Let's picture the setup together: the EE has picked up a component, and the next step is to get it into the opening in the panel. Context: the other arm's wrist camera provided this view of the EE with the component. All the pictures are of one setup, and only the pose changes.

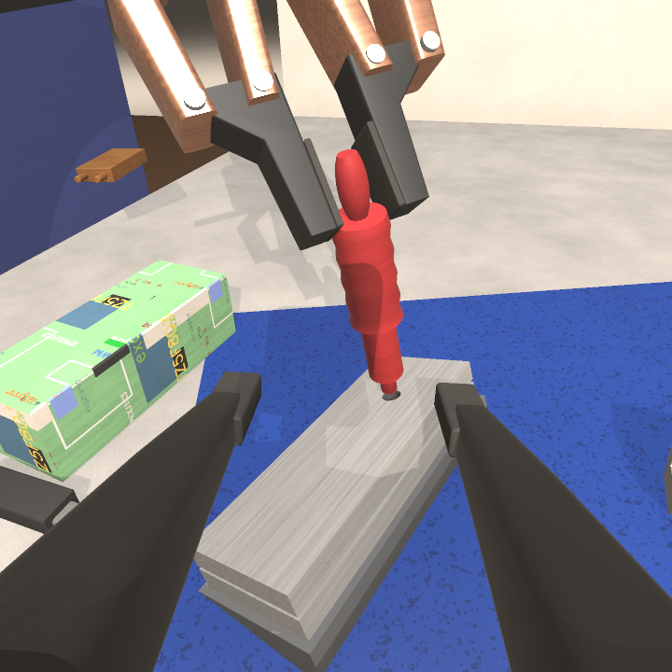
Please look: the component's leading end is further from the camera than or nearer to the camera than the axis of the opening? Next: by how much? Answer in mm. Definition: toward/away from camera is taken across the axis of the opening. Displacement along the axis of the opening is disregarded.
1.8 mm nearer
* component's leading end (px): (389, 388)
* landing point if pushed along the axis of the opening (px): (391, 398)

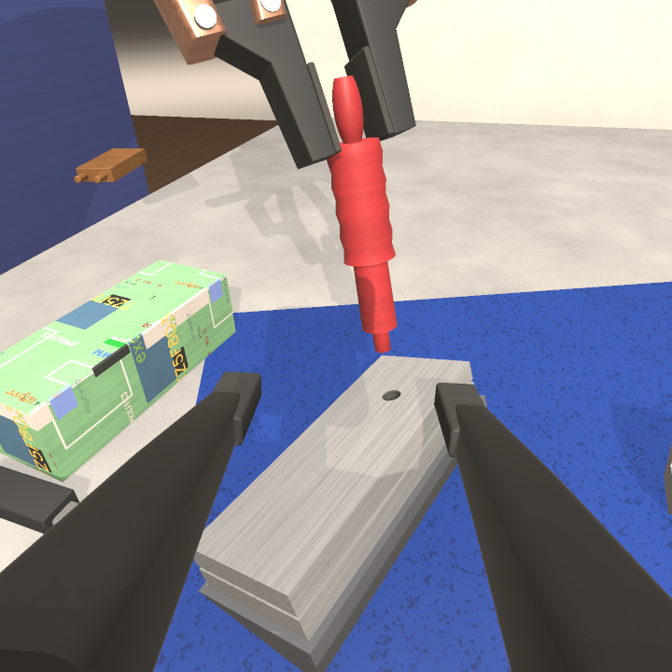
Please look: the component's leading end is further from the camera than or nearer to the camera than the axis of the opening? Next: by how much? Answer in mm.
0.5 mm further
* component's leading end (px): (382, 349)
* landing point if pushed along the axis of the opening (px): (395, 393)

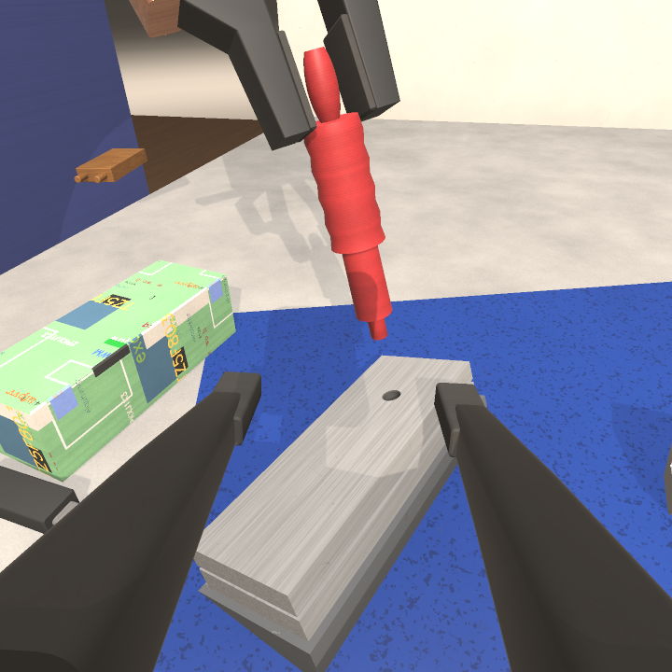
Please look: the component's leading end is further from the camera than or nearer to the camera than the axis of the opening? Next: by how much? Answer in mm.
4.1 mm nearer
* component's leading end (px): (379, 335)
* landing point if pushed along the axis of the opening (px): (397, 400)

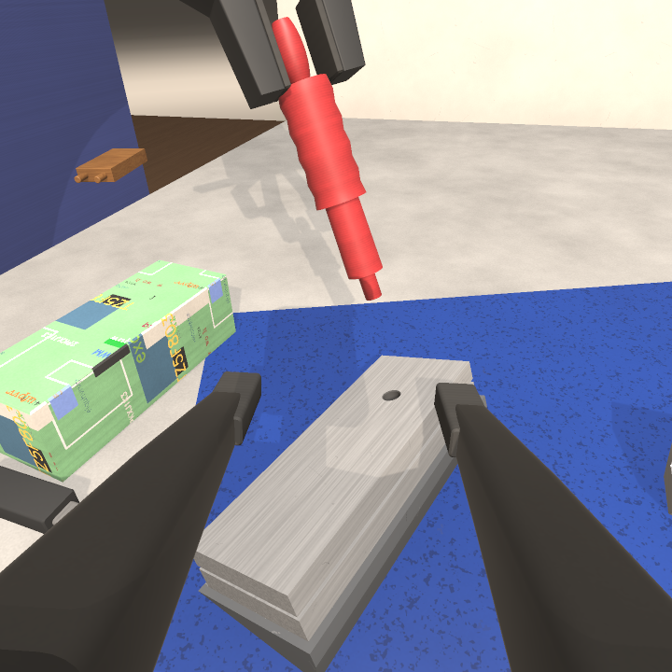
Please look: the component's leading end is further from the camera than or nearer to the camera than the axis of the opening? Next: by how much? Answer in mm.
1.5 mm further
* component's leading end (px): (373, 297)
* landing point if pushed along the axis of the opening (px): (399, 390)

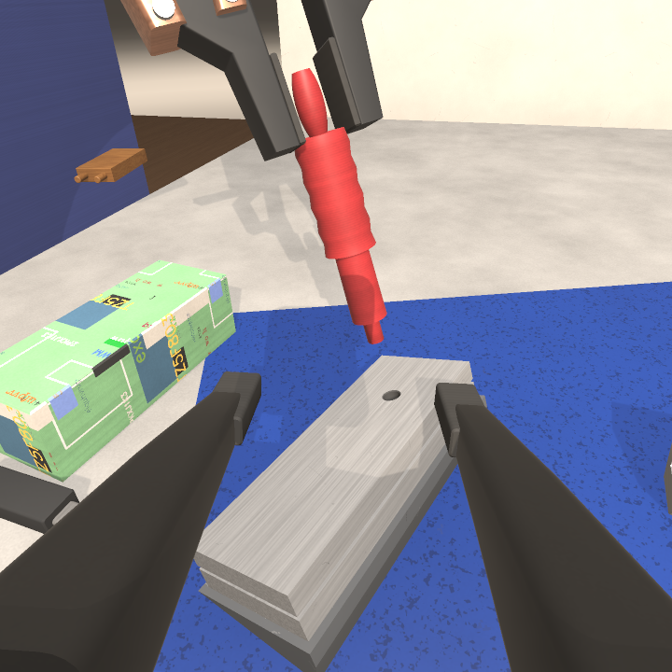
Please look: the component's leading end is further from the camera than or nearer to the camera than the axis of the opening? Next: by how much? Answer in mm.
0.0 mm
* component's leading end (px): (376, 340)
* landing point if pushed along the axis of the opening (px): (391, 395)

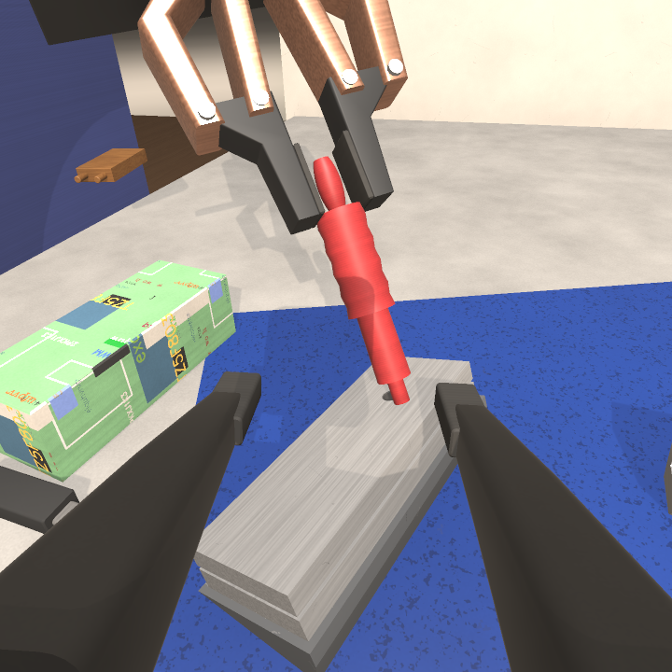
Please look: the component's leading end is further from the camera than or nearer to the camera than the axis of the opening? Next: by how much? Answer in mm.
6.9 mm nearer
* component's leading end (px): (402, 401)
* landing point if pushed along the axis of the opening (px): (402, 404)

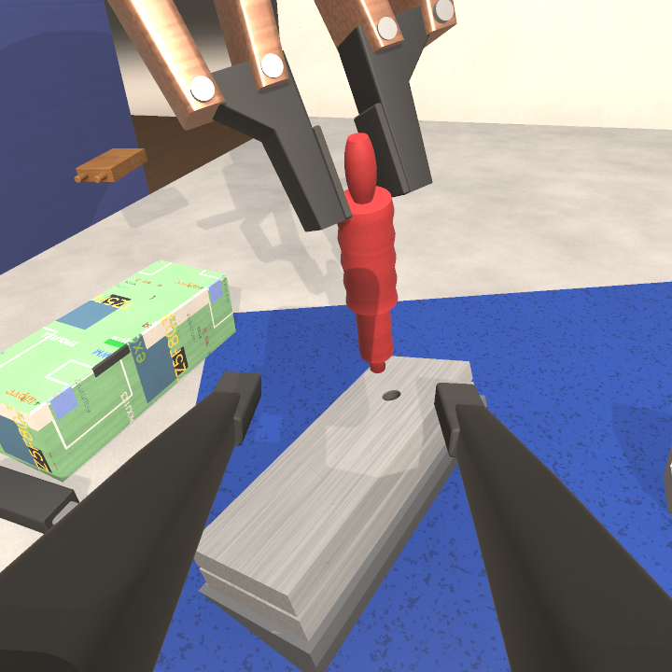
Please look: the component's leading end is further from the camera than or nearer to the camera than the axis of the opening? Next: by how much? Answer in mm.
5.3 mm further
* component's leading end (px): (377, 367)
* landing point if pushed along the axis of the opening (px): (383, 388)

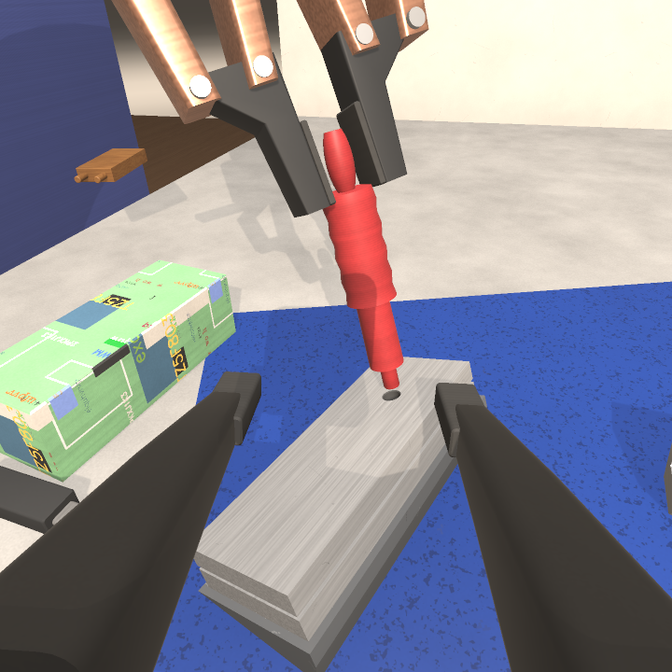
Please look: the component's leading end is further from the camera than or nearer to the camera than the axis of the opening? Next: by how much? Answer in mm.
2.3 mm nearer
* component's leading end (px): (391, 385)
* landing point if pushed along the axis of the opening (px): (395, 398)
